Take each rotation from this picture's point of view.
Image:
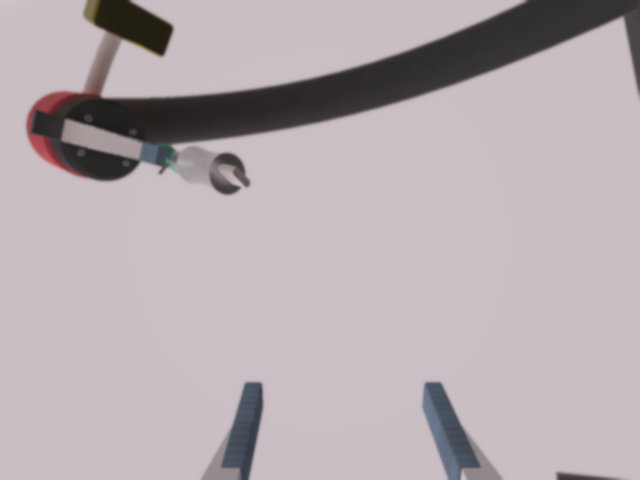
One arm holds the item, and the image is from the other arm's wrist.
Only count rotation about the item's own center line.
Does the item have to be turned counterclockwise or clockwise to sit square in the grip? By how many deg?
27° counterclockwise
